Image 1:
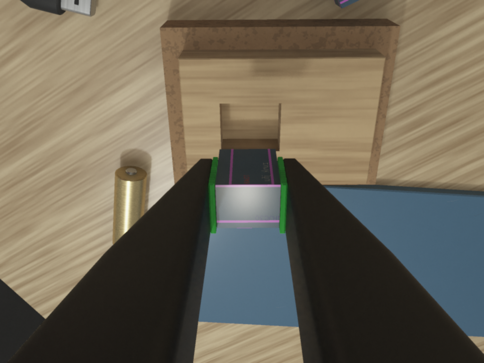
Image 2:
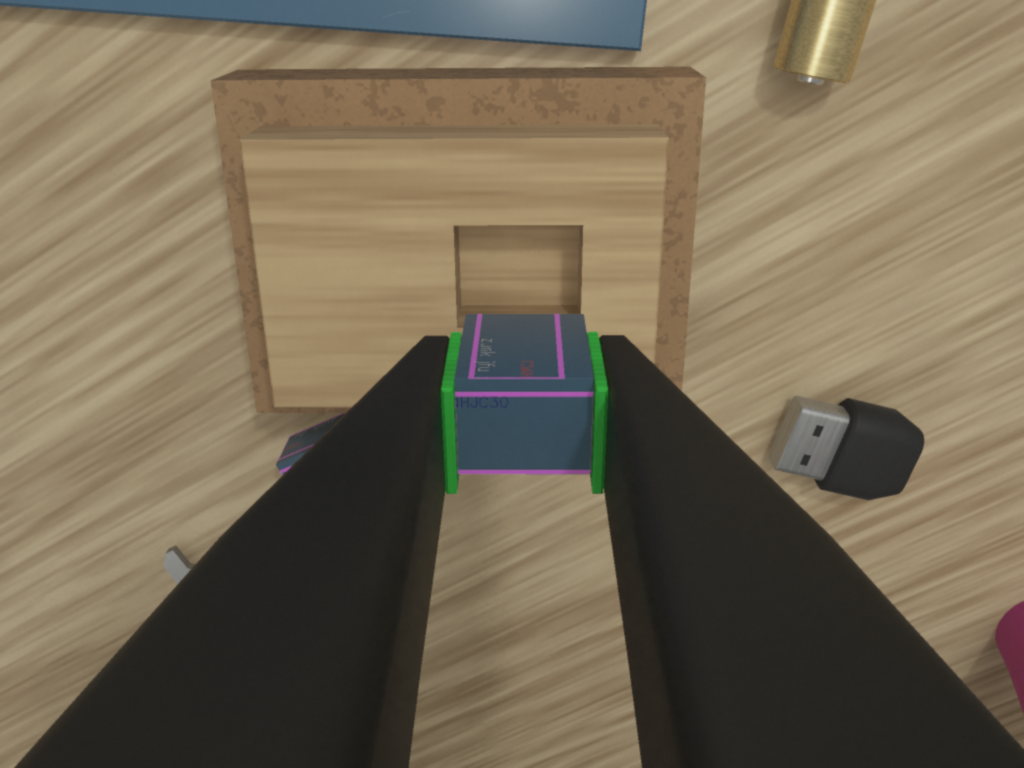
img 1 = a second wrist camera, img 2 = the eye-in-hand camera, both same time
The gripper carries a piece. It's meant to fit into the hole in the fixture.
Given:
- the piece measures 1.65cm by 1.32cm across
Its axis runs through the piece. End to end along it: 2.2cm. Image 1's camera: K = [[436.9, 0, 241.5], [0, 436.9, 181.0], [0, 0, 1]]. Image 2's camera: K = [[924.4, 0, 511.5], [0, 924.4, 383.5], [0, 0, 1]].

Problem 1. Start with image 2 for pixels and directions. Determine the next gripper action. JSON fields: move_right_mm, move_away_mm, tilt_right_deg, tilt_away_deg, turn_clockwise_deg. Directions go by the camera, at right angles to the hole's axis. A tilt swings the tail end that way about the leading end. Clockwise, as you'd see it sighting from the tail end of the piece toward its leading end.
{"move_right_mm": -1.2, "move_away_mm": -0.5, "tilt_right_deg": 0, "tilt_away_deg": 0, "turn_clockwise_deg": 0}

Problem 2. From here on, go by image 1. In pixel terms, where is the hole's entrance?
(250, 128)

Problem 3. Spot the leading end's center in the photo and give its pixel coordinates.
(247, 168)

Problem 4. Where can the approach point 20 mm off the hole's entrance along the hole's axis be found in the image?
(250, 150)

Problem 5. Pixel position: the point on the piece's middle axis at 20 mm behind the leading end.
(248, 203)

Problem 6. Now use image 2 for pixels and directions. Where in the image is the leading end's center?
(524, 357)

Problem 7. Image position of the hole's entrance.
(518, 277)

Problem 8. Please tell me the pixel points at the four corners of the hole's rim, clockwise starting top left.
(453, 225), (583, 224), (580, 328), (457, 328)

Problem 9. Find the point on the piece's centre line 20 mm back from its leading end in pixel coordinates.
(524, 421)

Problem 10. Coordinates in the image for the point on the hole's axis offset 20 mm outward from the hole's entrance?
(517, 318)

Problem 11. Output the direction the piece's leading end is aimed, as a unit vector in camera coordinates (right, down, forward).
[0.02, -0.42, 0.91]

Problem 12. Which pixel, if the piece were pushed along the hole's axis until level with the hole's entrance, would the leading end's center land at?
(525, 280)

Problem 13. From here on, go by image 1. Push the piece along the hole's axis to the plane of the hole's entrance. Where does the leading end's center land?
(247, 126)
